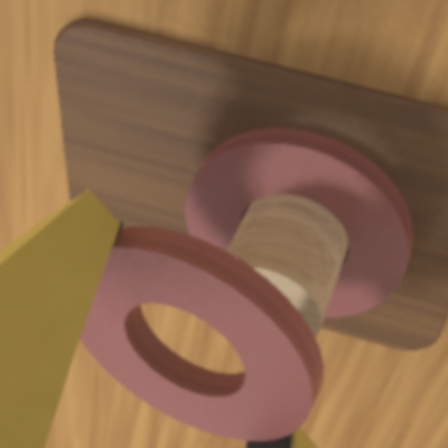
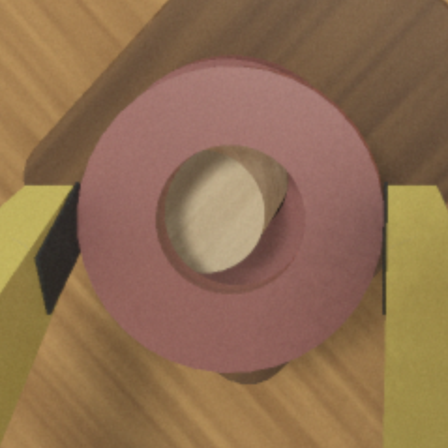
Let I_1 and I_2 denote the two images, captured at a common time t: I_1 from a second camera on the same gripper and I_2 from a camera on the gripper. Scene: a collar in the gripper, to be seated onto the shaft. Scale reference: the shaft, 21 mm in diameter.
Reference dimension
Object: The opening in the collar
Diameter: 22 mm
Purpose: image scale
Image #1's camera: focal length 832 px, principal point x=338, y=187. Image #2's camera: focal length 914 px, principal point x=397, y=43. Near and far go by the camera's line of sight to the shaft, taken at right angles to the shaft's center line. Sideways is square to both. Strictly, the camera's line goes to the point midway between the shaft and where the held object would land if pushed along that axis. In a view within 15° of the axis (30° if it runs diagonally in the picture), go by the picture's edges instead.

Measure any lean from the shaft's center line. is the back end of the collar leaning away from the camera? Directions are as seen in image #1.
yes
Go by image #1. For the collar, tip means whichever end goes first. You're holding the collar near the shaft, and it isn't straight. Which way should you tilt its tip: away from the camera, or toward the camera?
away
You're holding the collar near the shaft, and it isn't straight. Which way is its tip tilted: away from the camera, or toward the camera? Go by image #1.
toward
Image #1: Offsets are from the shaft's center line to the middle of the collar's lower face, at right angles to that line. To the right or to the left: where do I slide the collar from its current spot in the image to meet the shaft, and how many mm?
To the right, 8.8 mm
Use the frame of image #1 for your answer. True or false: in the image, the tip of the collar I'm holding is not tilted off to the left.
True
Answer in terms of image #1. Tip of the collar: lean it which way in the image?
Left
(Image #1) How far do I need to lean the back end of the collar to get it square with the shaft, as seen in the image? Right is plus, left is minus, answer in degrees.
7°
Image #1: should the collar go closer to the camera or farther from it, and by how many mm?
farther from the camera, 1.9 mm
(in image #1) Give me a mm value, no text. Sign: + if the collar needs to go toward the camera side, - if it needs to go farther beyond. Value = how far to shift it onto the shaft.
-1.9
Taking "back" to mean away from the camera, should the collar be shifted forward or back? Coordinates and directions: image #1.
back
